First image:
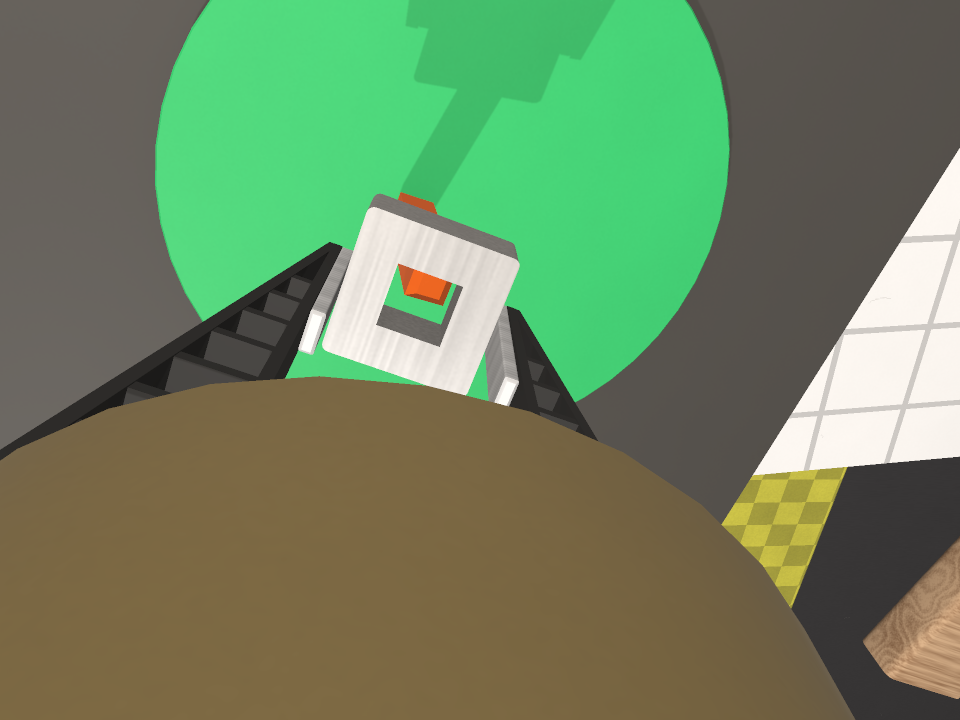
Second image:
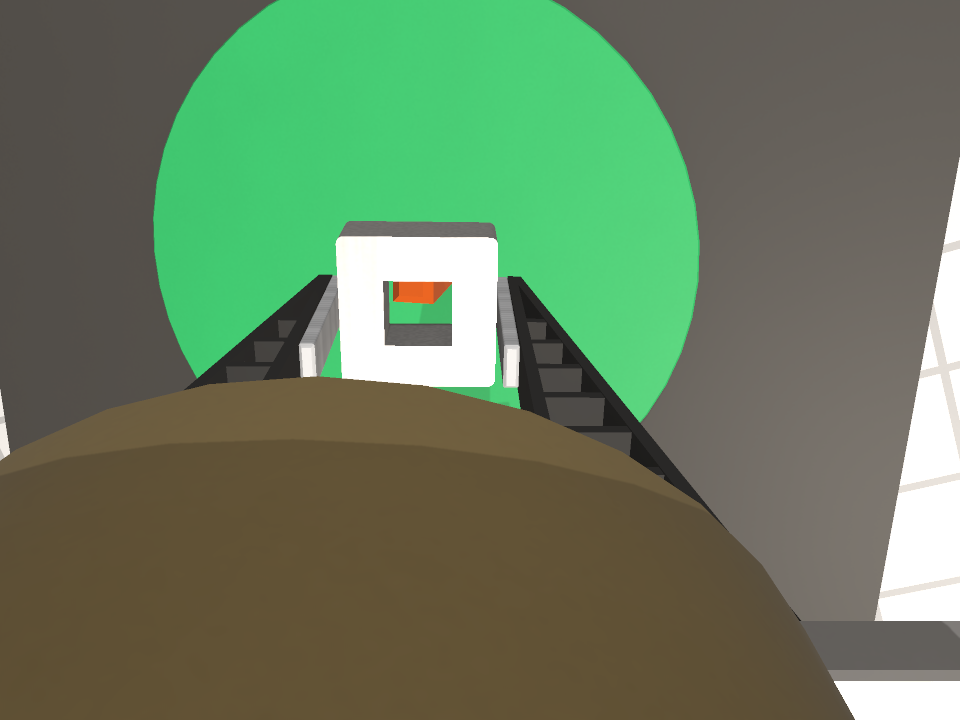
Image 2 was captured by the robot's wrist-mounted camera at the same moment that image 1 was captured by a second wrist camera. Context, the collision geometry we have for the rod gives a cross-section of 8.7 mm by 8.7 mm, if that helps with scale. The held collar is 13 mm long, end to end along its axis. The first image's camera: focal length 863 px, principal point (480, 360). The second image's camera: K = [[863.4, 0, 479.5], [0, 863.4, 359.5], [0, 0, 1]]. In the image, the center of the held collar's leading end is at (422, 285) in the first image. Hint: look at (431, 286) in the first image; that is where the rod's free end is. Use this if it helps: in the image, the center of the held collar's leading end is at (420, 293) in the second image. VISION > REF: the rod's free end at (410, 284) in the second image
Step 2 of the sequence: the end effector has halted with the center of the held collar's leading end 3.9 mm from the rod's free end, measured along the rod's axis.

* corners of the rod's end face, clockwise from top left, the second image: (398, 271), (423, 272), (422, 297), (399, 295)
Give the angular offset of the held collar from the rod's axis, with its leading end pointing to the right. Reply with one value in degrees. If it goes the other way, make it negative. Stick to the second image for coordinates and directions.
-11
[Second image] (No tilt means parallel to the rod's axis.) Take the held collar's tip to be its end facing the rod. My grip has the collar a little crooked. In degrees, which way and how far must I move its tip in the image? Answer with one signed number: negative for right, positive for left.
-11°
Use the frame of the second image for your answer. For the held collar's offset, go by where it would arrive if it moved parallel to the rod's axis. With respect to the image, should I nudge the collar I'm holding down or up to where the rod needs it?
up
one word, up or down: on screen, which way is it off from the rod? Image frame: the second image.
down
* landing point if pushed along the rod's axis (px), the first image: (420, 278)
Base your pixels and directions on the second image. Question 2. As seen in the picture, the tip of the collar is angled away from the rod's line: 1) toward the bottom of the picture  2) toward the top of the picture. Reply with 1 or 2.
2
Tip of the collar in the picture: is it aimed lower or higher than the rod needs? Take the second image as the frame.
higher
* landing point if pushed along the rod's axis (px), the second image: (424, 289)
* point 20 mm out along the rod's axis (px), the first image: (444, 330)
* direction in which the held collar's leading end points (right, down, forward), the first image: [-0.02, -0.37, 0.93]
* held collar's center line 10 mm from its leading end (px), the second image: (418, 309)
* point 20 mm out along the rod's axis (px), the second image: (385, 307)
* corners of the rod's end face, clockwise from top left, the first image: (424, 271), (447, 278), (439, 300), (416, 293)
